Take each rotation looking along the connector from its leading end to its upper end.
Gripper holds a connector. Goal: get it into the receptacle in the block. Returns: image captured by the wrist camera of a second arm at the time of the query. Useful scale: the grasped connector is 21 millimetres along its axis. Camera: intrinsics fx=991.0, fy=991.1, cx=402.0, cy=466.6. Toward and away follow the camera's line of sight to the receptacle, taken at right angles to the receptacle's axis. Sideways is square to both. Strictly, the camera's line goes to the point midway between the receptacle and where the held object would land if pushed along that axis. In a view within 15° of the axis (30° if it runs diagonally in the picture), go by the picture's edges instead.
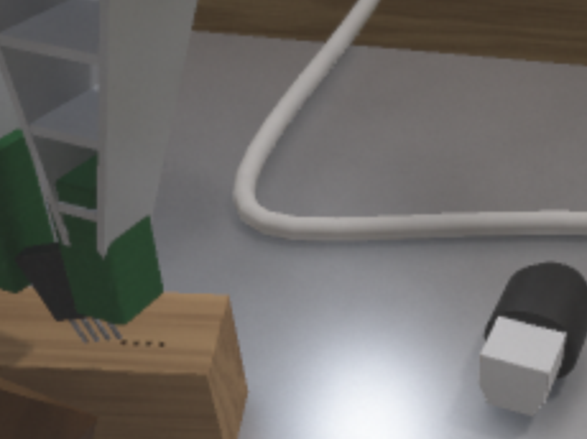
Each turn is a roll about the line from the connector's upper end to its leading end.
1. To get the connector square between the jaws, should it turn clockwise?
no
